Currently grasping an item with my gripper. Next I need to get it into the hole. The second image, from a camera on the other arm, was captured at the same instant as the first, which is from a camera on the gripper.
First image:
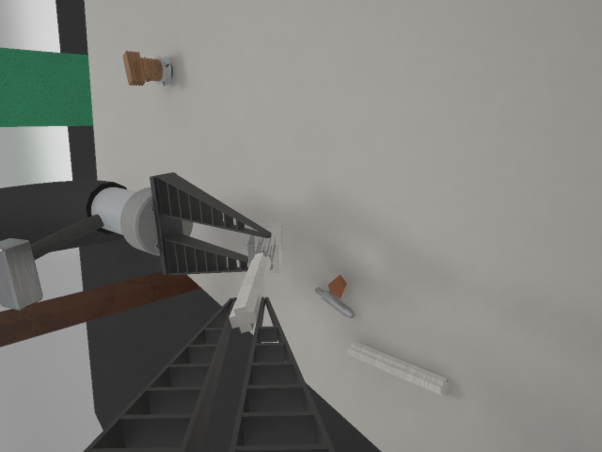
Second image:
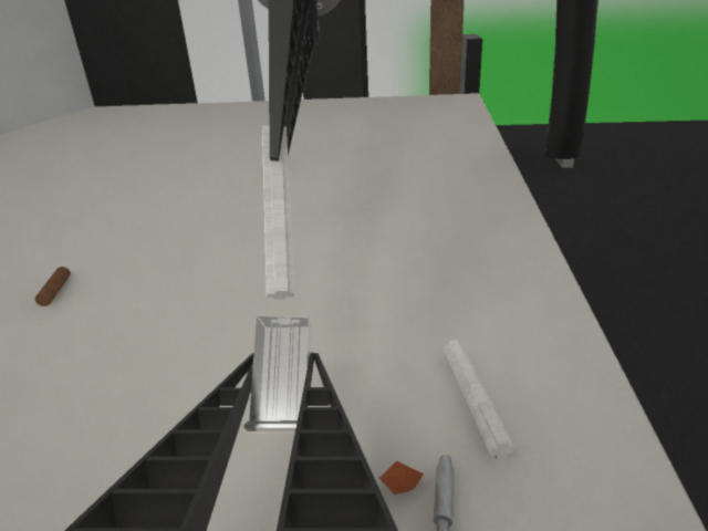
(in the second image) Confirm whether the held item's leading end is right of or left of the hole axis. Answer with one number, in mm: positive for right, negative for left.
-3.0

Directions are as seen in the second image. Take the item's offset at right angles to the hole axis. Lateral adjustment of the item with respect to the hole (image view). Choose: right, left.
Right

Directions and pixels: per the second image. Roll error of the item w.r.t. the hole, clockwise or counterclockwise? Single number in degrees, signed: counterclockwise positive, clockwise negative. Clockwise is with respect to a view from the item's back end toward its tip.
13

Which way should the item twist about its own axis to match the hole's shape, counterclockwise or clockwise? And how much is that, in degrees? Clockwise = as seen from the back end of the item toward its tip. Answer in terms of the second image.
clockwise, 13 deg

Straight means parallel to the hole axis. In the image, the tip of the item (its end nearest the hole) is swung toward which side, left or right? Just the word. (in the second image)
right

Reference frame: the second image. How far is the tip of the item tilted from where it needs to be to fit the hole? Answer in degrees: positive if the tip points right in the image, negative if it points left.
+5°

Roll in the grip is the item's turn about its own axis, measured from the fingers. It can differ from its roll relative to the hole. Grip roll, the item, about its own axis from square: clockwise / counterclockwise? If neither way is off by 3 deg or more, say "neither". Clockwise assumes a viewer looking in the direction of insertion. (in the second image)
counterclockwise
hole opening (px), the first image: (263, 259)
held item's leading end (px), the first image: (261, 261)
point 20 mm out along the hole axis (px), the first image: (260, 271)
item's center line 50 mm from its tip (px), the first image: (252, 289)
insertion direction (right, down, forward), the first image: [0.01, -0.28, 0.96]
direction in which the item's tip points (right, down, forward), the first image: [0.01, -0.20, 0.98]
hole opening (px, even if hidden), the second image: (285, 321)
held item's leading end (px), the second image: (280, 295)
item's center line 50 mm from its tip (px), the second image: (276, 194)
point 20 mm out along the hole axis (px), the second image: (287, 277)
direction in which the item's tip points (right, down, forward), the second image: [0.09, 0.93, -0.37]
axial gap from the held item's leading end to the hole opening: 11.7 mm
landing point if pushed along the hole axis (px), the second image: (278, 321)
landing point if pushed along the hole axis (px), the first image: (263, 255)

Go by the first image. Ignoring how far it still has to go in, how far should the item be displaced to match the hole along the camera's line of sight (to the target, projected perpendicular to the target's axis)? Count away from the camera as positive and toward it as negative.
+2.8 mm

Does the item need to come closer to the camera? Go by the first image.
No.

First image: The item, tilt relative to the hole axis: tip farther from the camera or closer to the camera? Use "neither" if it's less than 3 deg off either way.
farther
